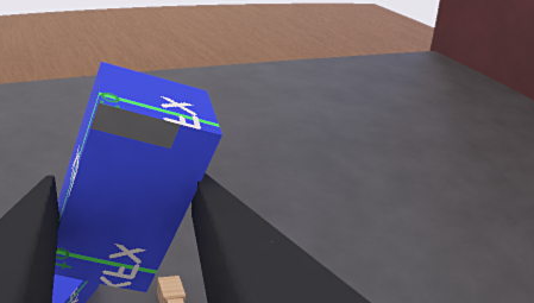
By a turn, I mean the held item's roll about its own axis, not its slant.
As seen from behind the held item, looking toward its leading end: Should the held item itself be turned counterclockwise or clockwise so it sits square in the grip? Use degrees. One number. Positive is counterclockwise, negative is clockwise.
19
